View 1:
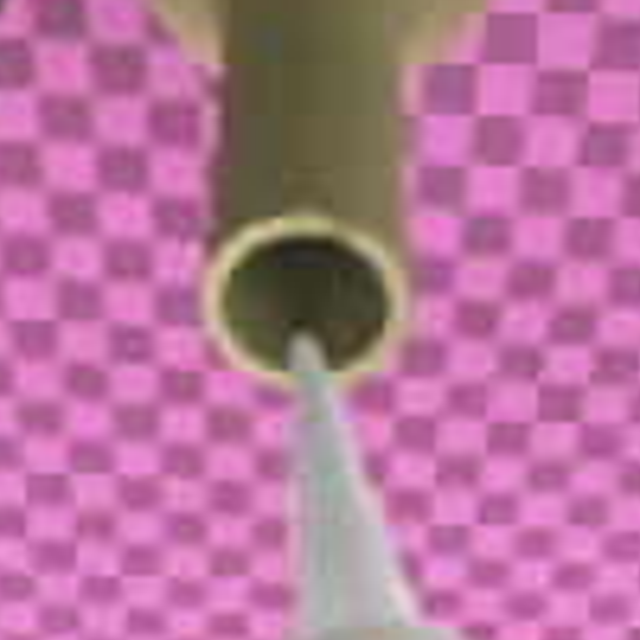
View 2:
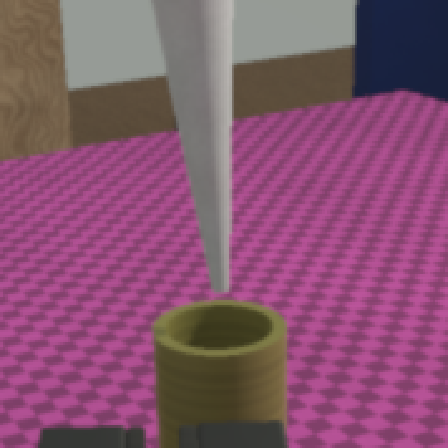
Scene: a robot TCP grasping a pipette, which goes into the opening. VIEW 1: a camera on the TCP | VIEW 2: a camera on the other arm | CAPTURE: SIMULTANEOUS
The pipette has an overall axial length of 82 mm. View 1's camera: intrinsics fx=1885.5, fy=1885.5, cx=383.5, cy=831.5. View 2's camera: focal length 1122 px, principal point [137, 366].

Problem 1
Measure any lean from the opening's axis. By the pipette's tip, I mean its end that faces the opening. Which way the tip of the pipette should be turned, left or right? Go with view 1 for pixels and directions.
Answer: It should be turned to the right.
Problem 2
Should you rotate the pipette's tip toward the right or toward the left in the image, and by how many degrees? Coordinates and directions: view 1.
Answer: Toward the right, 7°
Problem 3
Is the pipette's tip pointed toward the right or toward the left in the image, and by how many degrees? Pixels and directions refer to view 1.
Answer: Toward the left, 7°
